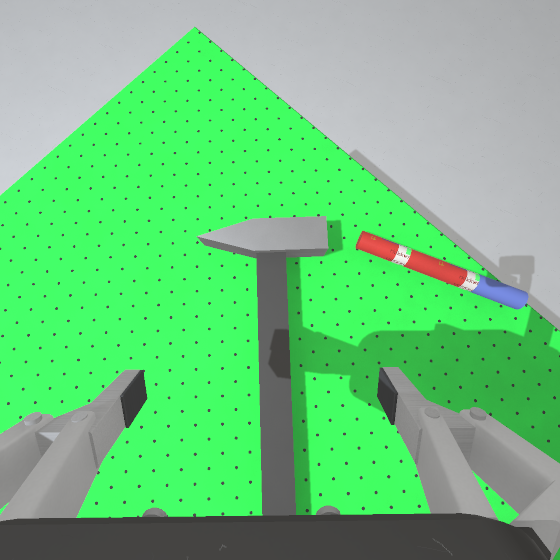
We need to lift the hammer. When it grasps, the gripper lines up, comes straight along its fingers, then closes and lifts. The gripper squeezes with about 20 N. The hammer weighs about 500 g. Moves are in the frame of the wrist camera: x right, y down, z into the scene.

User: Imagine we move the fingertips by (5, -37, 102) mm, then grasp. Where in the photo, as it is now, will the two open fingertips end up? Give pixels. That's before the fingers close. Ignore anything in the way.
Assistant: (211, 291) and (342, 290)

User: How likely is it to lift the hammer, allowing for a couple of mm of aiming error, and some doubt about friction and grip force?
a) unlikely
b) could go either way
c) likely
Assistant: b

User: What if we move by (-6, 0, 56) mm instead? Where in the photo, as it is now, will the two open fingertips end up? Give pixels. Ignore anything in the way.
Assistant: (176, 353) and (339, 351)

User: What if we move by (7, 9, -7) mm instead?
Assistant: (154, 411) and (400, 409)
